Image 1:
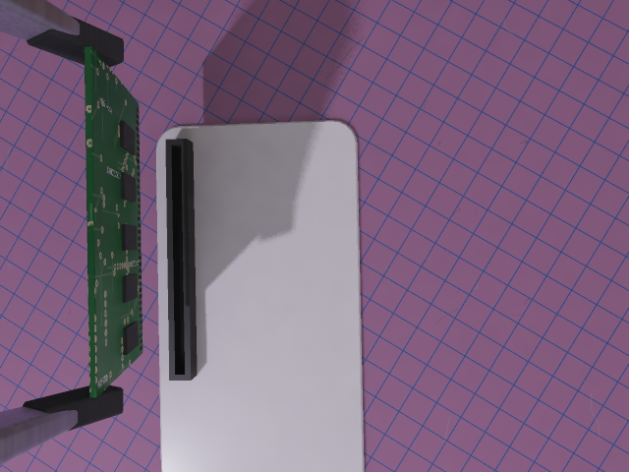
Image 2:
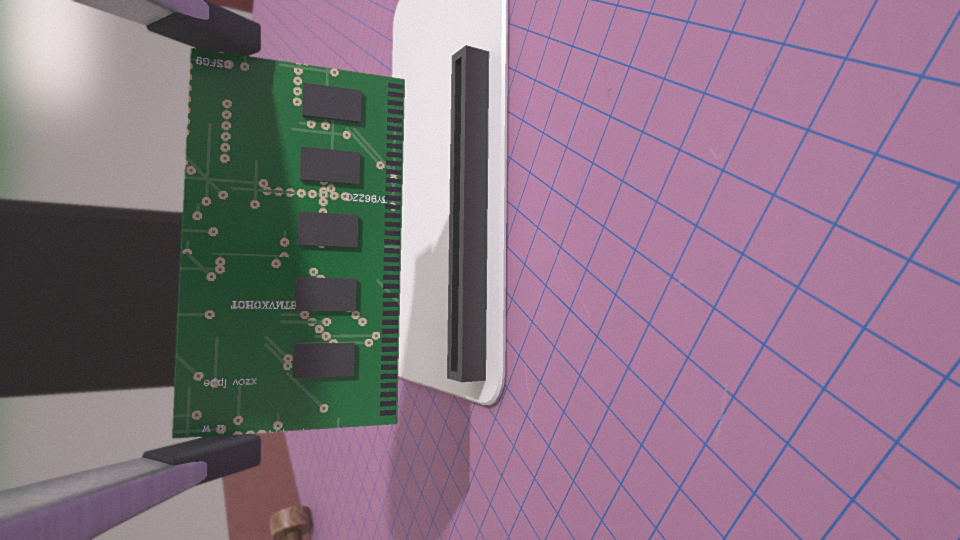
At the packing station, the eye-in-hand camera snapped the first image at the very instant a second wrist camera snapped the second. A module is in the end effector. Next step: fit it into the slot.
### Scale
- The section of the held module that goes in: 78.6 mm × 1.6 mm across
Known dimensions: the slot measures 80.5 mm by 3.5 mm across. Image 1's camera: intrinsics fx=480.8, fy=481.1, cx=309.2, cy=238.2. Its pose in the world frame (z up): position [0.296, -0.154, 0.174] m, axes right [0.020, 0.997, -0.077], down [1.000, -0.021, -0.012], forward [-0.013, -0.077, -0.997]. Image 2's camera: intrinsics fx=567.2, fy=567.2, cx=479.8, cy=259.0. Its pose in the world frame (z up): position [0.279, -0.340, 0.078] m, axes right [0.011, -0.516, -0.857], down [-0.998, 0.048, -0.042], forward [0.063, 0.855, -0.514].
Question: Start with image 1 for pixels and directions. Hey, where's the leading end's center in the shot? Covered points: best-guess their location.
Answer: x=138, y=227
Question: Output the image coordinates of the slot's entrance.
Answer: x=178, y=259
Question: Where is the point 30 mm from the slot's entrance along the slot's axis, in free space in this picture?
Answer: x=141, y=262
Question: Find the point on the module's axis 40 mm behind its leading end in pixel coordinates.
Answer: x=97, y=222
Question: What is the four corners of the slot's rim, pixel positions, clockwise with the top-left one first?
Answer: x=171, y=145, x=181, y=144, x=184, y=374, x=175, y=374
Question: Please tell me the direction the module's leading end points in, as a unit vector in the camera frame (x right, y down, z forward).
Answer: [-0.11, 0.01, 0.99]
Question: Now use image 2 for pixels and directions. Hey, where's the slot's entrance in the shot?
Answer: x=456, y=212
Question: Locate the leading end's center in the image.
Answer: x=400, y=248
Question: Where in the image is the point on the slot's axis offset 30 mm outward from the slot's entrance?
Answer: x=340, y=201
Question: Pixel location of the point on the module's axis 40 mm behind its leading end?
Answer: x=207, y=240
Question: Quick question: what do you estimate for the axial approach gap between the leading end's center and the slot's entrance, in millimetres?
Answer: 17.8 mm
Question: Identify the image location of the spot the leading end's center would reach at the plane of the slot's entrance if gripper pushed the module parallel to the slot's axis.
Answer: x=468, y=252
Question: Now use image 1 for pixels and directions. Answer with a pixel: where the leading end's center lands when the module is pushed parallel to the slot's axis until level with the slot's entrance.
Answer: x=160, y=229
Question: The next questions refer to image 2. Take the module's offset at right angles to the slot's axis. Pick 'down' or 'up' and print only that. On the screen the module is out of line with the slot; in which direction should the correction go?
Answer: up
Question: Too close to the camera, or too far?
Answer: Too close.
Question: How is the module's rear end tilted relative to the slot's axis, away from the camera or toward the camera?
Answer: Away
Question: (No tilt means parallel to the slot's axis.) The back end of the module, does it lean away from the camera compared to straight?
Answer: Yes
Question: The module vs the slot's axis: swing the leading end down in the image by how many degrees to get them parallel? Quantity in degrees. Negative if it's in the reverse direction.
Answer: +1
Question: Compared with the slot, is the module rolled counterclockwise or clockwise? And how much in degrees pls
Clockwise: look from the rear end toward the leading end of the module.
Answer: 0 degrees
